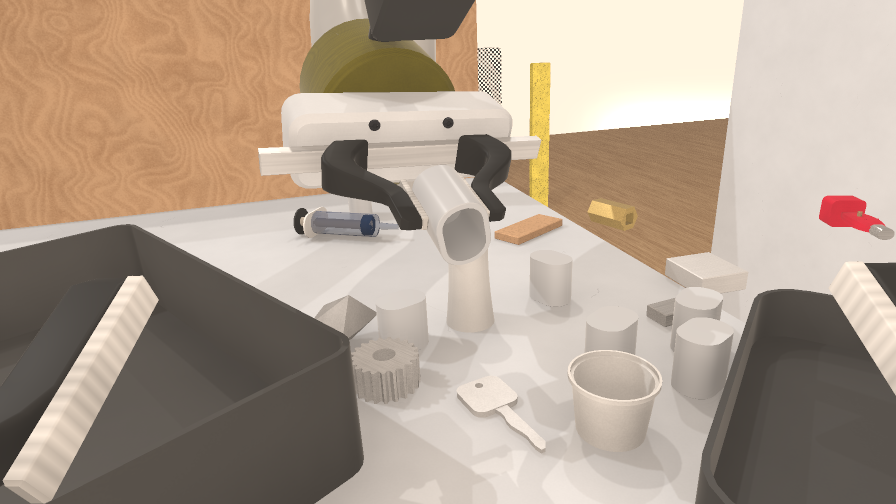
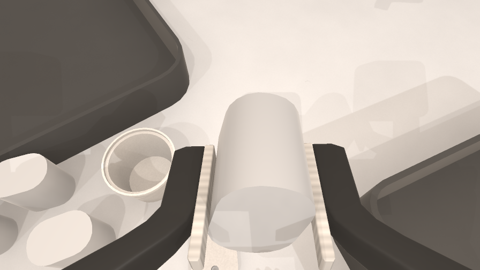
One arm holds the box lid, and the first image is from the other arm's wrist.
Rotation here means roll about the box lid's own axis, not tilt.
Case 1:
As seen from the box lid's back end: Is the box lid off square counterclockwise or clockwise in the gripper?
clockwise

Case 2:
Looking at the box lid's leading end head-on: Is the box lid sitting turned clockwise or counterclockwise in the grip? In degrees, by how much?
counterclockwise, 18°

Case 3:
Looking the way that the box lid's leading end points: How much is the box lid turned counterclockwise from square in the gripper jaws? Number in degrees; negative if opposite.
-18
